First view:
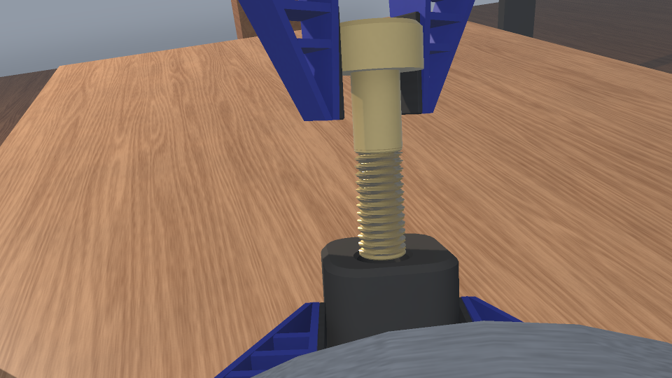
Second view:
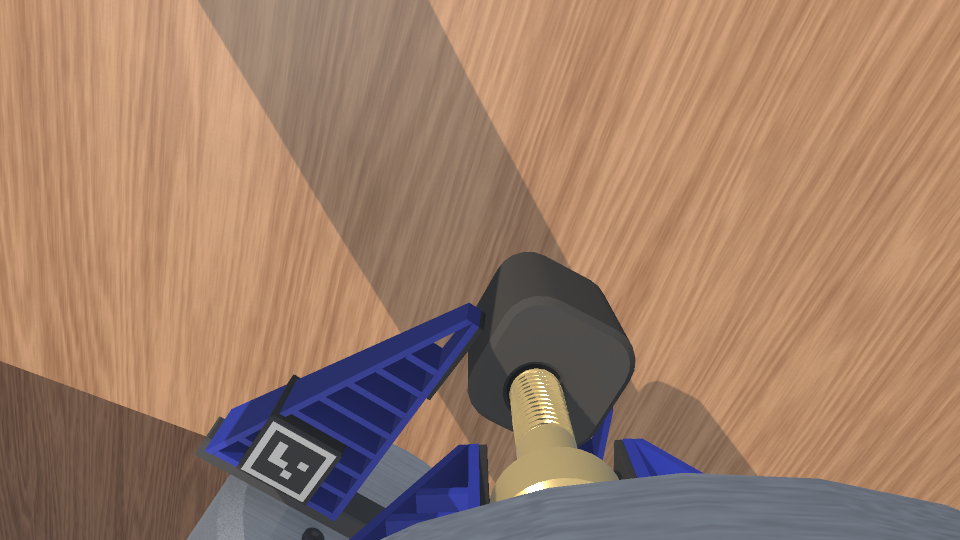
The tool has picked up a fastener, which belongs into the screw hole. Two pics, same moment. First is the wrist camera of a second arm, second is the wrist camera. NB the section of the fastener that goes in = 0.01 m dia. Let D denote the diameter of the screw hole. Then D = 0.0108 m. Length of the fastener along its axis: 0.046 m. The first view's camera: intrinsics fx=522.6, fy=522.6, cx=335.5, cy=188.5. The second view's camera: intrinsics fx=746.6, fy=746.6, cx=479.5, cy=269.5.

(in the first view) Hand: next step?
It's lined up and straight, so guide it straight in.
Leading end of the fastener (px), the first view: [382, 253]
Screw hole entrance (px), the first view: [383, 254]
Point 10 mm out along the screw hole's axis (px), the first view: [381, 207]
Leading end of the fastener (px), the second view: [535, 391]
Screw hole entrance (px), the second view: [535, 392]
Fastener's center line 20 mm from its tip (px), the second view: [545, 446]
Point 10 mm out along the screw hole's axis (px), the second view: [540, 417]
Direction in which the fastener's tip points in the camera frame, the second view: [-0.01, -0.28, 0.96]
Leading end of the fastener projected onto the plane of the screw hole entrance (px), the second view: [535, 391]
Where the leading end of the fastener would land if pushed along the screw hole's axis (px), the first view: [382, 254]
